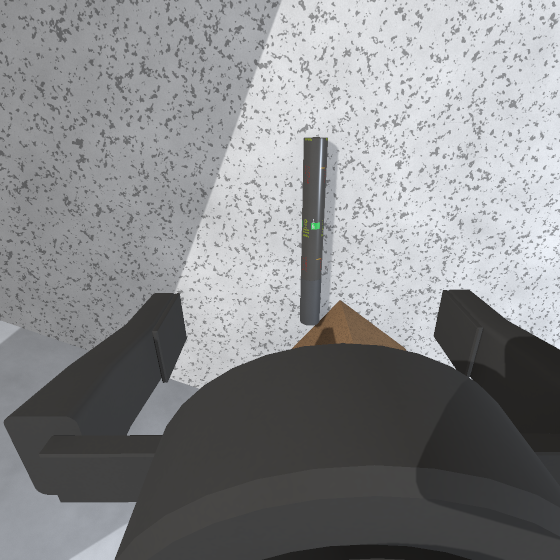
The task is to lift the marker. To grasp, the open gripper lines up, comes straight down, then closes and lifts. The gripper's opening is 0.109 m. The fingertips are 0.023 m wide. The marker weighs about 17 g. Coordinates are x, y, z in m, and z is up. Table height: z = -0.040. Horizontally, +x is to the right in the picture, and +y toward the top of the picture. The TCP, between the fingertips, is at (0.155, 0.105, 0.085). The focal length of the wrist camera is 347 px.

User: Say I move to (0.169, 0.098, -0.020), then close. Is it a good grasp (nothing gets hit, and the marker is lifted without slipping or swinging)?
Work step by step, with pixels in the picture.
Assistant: Open fingertips: (242, 248) and (395, 246)
Their height above the table: 0.020 m
Way in: clear.
Between the pads: nothing. They close 0.004 m short of it.
Answer: No

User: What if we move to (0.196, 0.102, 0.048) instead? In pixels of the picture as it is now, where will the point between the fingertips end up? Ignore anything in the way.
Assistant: (382, 283)

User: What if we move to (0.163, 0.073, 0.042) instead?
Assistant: (315, 323)

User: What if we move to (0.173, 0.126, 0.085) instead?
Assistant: (355, 269)

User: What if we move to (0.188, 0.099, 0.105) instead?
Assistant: (397, 356)
